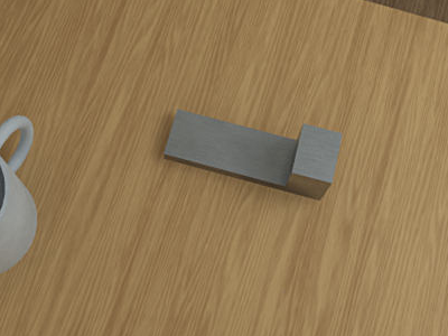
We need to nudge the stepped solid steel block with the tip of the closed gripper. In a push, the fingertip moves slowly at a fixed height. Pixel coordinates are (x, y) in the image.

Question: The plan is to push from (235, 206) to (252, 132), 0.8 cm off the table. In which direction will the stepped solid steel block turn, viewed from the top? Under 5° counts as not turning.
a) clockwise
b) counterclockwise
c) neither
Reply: a
